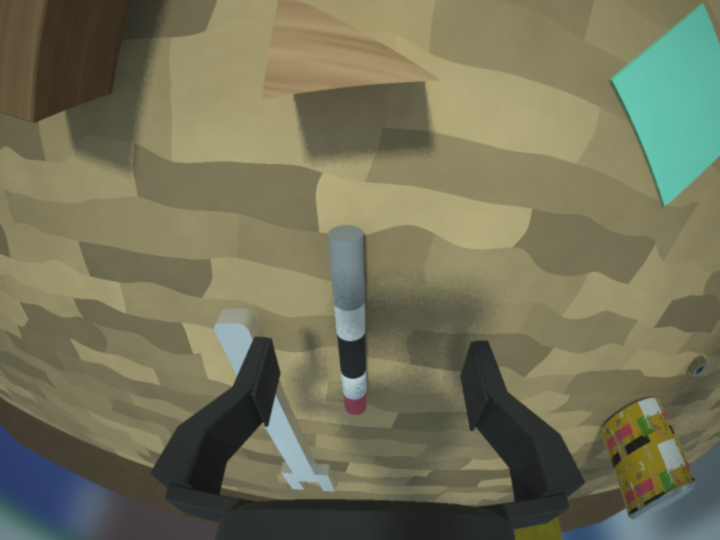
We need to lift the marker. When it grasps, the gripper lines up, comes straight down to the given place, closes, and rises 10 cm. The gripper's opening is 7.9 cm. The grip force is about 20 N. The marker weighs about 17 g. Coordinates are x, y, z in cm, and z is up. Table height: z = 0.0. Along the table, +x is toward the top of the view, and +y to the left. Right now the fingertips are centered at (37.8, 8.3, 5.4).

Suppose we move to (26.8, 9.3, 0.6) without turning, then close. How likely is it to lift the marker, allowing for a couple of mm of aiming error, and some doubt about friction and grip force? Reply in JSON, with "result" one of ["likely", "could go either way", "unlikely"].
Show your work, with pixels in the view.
Open fingertips: (301, 403) and (408, 406)
Their height above the table: 0.6 cm
Way in: clear.
The fingers overlap it by 1.0 cm from their tips.
Width at the pads: 1.5 cm
Once gripped, the pads press on it head-on.
Weight: about 17 g
Center of mass: (351, 339), 6.8 cm horizontally from the middle of where it's gripped
The pads can hold that.
Answer: {"result": "likely"}
